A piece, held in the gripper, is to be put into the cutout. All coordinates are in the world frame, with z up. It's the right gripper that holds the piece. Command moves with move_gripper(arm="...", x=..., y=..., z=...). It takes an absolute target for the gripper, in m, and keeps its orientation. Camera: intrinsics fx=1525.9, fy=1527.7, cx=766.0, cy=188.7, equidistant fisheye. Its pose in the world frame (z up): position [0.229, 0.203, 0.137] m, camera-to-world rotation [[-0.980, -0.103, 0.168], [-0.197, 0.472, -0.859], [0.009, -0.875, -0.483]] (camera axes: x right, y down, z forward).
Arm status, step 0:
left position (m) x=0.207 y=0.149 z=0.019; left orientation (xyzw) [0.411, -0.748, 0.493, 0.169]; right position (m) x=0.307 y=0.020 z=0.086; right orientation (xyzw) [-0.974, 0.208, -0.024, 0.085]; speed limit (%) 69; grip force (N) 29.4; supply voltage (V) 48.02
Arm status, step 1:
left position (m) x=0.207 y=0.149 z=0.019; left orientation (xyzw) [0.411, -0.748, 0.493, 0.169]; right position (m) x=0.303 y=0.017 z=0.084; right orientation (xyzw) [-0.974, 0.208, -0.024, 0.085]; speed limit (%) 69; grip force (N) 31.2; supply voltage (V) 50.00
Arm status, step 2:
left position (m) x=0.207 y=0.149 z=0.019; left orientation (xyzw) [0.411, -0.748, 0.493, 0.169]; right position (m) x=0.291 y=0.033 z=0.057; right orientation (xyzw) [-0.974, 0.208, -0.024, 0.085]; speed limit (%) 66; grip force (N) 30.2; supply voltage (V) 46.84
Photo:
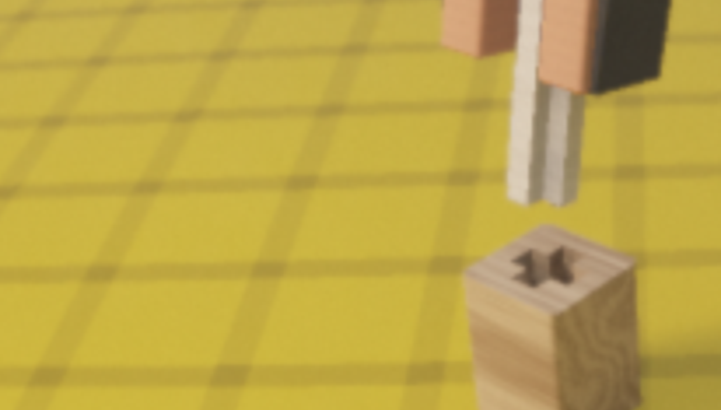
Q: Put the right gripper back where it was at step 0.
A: move_gripper(arm="right", x=0.307, y=0.020, z=0.086)

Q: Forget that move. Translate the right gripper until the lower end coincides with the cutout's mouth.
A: move_gripper(arm="right", x=0.292, y=0.030, z=0.044)

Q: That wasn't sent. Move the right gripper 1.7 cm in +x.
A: move_gripper(arm="right", x=0.308, y=0.033, z=0.057)
